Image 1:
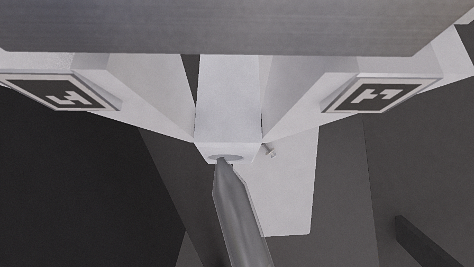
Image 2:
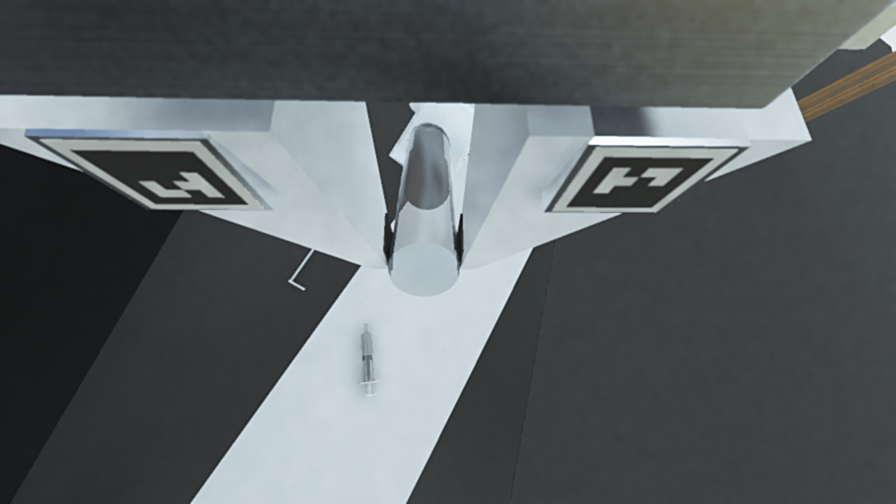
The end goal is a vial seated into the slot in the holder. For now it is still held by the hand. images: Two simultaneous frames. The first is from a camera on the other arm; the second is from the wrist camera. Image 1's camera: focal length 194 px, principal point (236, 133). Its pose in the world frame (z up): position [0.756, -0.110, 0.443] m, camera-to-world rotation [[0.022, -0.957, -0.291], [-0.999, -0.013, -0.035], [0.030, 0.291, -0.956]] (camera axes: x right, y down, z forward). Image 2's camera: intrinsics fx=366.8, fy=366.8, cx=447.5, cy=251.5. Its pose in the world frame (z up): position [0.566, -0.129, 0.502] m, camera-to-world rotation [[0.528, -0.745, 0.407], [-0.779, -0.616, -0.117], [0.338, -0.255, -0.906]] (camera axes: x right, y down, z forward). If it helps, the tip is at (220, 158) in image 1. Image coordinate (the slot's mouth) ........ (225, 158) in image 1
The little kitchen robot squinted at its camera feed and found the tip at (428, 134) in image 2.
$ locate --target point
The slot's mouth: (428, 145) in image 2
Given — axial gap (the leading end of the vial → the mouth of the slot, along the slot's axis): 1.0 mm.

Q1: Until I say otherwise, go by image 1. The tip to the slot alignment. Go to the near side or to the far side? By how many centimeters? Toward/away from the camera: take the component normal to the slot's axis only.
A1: Far side, 0.57 cm
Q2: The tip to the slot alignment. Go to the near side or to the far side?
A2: Far side
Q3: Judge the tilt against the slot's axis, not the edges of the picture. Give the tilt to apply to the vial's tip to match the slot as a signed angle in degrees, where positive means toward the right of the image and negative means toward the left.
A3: +18°
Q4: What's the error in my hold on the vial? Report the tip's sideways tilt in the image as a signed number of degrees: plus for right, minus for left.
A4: -18°
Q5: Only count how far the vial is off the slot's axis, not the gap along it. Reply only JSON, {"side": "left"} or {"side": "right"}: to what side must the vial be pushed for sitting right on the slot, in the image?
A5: {"side": "right"}
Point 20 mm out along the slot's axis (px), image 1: (225, 187)
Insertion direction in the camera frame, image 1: [0.00, -0.94, 0.34]
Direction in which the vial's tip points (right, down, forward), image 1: [-0.31, -0.90, 0.30]
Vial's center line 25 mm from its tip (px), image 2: (428, 151)
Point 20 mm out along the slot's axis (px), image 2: (418, 152)
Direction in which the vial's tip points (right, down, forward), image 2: [-0.03, -0.62, 0.78]
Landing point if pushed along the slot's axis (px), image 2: (429, 133)
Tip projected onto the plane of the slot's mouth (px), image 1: (220, 156)
